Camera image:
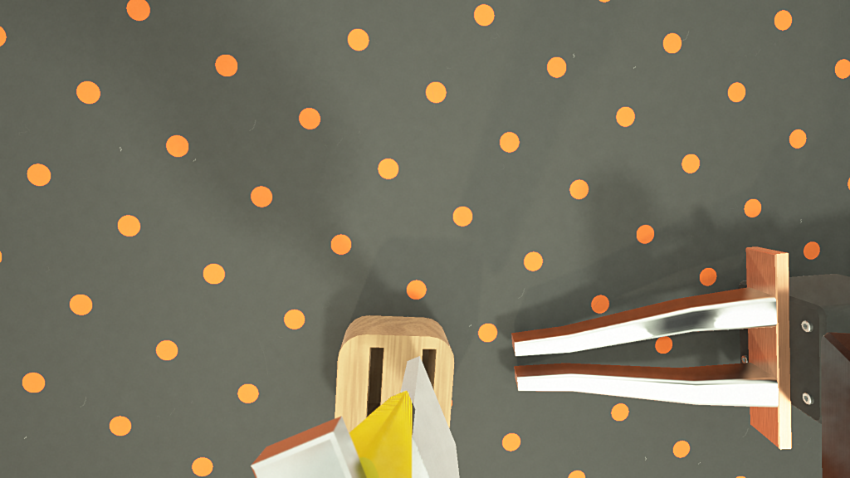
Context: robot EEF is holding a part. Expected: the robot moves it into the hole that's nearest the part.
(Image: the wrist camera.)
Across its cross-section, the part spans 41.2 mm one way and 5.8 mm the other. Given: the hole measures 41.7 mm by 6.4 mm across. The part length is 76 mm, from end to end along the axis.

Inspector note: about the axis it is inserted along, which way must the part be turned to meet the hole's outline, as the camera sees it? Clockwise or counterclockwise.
clockwise
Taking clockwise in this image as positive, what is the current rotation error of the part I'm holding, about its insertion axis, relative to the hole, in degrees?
-26°
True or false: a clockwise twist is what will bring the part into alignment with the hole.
True
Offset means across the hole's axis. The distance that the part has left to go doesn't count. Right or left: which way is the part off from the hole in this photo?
It's off to the right.
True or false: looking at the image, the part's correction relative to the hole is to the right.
False
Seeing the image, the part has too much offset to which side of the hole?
The right
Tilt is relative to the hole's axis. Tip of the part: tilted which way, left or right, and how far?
4° to the right
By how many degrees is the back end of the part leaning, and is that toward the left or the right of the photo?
4°, toward the left.
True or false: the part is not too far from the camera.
True
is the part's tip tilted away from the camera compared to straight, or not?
yes
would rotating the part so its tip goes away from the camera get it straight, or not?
no
